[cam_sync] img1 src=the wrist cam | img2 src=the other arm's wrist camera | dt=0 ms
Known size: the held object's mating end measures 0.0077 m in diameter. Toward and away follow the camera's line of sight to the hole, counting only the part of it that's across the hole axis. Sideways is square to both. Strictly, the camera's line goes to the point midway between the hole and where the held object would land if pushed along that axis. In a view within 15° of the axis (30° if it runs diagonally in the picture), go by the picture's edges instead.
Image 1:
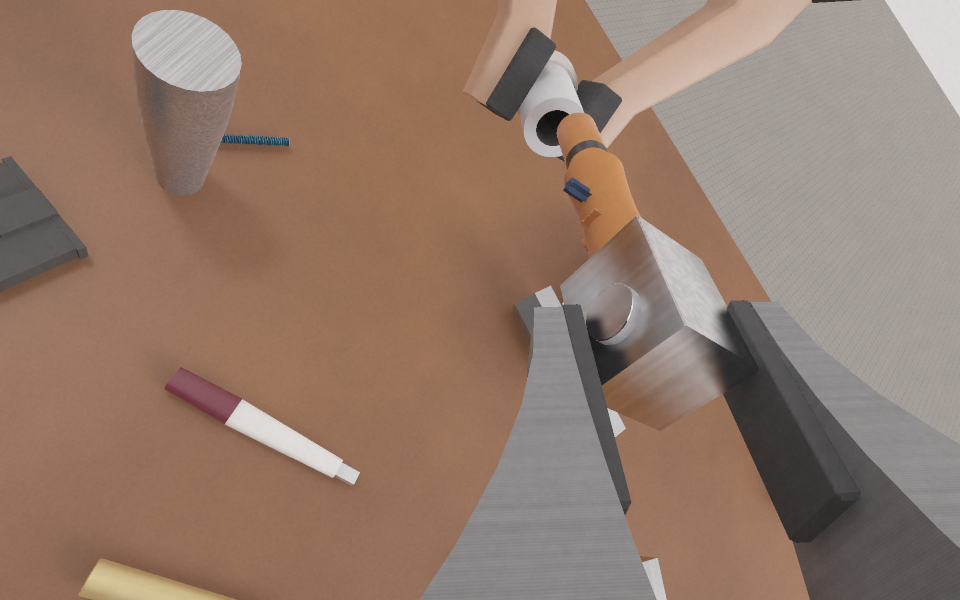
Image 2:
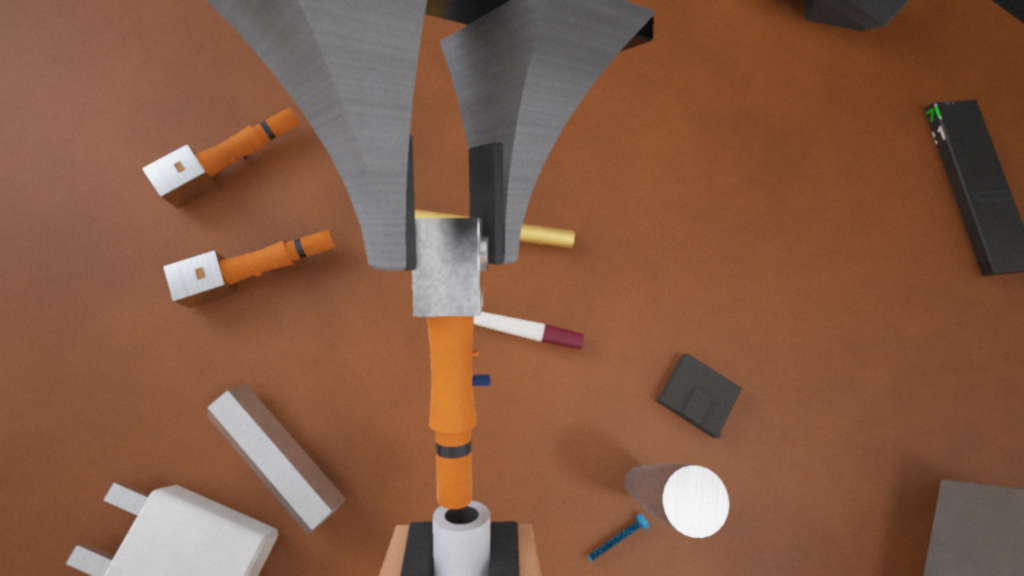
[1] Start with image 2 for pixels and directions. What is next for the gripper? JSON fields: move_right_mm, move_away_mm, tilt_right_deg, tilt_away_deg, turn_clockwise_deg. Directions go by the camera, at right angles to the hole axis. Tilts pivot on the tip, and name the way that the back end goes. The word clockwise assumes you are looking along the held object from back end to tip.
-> {"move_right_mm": 1.5, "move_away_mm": 3.6, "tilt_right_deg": 0, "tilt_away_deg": 0, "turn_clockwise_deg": 0}
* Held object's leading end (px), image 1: (575, 130)
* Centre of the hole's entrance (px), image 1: (555, 128)
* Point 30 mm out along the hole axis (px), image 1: (579, 211)
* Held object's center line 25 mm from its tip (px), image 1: (602, 201)
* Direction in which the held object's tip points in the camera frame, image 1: [-0.04, -0.69, 0.72]
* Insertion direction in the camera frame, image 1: [-0.03, -0.69, 0.72]
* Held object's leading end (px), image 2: (454, 500)
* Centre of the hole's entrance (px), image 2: (461, 514)
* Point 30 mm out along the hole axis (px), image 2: (460, 389)
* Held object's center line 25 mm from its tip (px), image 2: (452, 391)
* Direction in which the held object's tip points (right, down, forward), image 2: [0.01, 0.99, 0.14]
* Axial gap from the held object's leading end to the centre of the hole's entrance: 5.7 mm
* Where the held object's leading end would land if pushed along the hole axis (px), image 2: (455, 524)
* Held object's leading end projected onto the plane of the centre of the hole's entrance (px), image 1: (571, 117)

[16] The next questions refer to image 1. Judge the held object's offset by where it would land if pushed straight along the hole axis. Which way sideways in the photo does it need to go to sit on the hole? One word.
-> left
